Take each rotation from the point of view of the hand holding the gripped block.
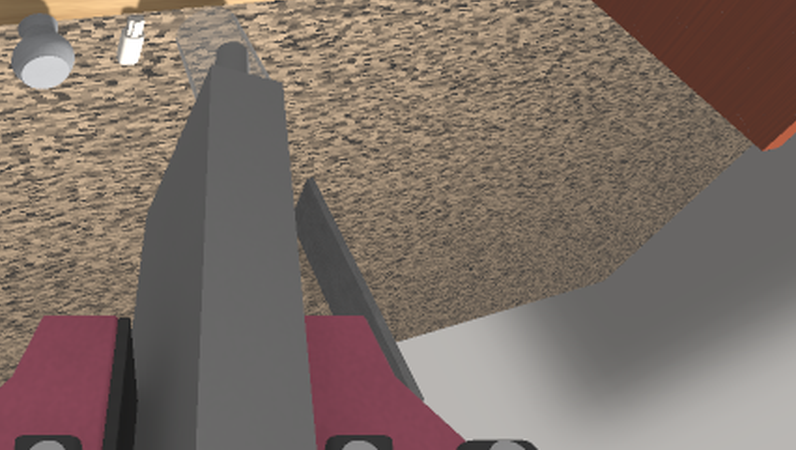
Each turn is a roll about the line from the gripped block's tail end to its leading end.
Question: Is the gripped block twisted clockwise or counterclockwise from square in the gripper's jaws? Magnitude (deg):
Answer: 17° clockwise
